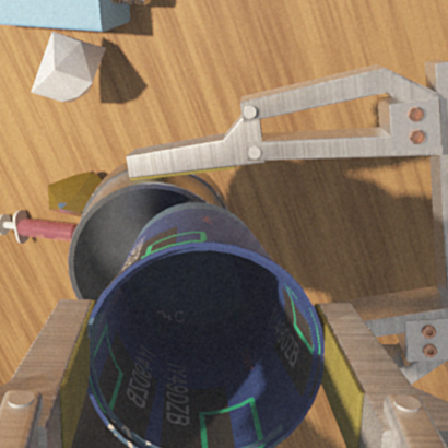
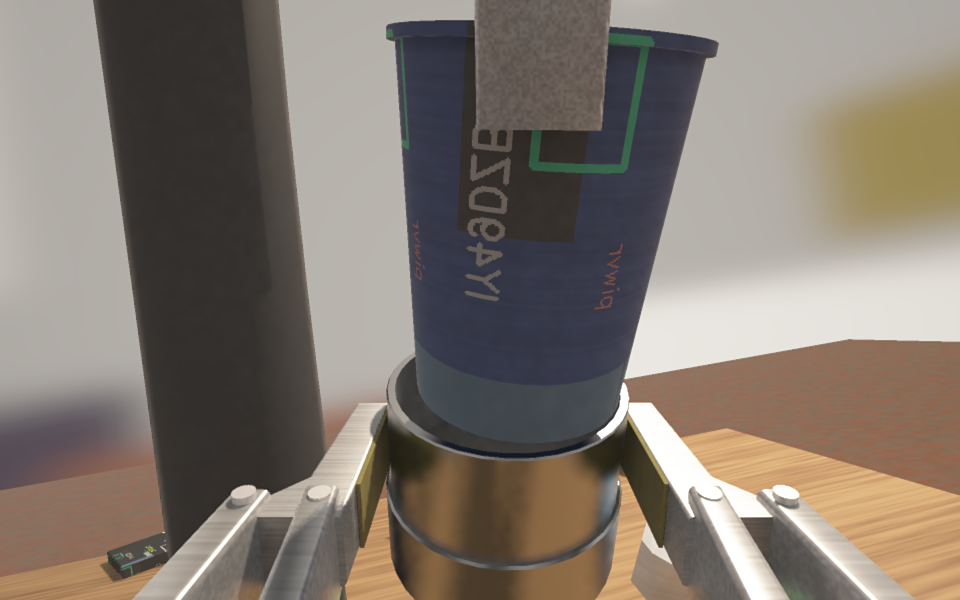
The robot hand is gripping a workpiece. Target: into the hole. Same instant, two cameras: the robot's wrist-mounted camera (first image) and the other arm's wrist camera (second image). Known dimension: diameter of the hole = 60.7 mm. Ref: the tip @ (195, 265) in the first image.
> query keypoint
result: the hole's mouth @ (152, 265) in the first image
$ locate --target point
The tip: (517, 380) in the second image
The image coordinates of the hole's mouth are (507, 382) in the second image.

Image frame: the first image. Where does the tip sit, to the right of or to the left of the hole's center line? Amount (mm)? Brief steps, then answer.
Tip at (195, 265), hole at (152, 265)
Gap along the axis ≈ 10.4 mm
Pushed straight in, it lands at (195, 256)
Its miss has a component of 41.8 px right
Scale that way ≈ 2.62 px/mm
Offset = 41.8 / 2.62 = 16.0 mm
=> 16.0 mm right
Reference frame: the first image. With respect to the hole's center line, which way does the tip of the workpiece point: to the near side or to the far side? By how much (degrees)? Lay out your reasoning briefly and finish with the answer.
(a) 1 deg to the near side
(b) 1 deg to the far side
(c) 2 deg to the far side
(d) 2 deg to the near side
If it were straight, the workpiece would be seen about 20° from end-on
It's seen about 18° from end-on
Its rear end leans 20 - 18 = 2° to the near side, so its tip points to the far side
=> c
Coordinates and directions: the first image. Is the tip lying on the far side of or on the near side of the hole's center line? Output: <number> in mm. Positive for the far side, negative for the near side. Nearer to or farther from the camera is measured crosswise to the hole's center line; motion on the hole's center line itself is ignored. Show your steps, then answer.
The first image: tip at (195, 265), hole at (152, 265)
The second image: tip at (517, 380), hole at (507, 382)
Let g be the gap along the axis, d the offset away from the first image's camera, and s the offset to the right in the first image
s ≈ 16.0 mm
In the first image it looks -2.1 mm out along the axis: 0.35 g + 0.93 d - 0.1 s = -2.1
In the second image it looks 0.6 mm out along the axis: 0.86 g + 0.07 d - 0.51 s = 0.6
Solving: g = 10.6 mm, d = -4.5 mm
=> -4.5
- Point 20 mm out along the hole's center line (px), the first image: (149, 285)
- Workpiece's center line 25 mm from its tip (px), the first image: (197, 289)
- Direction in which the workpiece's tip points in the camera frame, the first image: [-0.02, -0.17, 0.99]
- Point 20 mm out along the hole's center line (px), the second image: (510, 315)
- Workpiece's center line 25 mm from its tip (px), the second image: (526, 281)
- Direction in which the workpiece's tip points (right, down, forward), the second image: [-0.05, 0.92, 0.39]
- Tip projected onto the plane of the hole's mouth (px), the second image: (515, 417)
